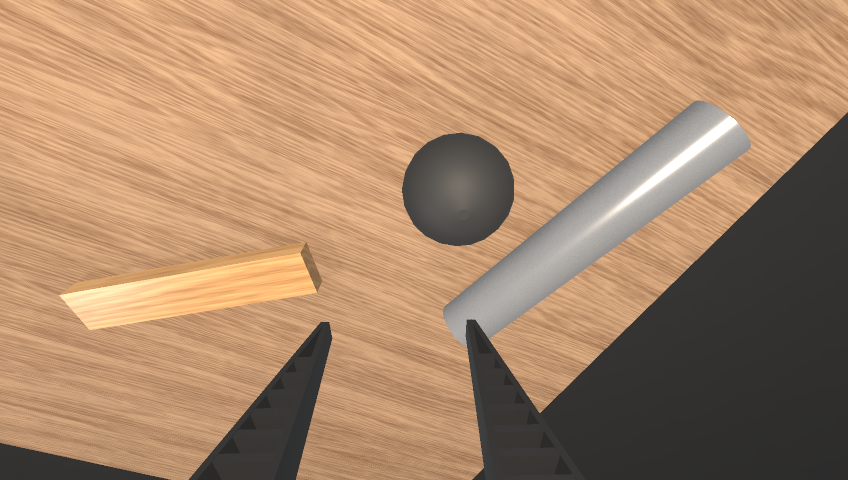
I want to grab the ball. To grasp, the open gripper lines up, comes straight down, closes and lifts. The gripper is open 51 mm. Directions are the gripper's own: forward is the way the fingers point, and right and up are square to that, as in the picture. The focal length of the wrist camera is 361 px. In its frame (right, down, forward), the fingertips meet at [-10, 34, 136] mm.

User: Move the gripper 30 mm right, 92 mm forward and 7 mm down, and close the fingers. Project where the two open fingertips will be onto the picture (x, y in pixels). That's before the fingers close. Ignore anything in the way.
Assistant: [413, 230] and [497, 228]

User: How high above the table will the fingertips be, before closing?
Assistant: 25 mm

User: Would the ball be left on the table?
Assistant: Yes.

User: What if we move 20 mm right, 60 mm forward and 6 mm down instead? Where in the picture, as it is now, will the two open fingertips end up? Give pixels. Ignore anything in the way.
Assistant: [394, 257] and [490, 256]

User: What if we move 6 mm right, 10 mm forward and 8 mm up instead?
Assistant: [348, 295] and [478, 293]

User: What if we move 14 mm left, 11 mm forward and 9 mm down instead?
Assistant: [306, 328] and [428, 326]

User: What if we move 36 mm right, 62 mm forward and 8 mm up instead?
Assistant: [423, 231] and [522, 229]
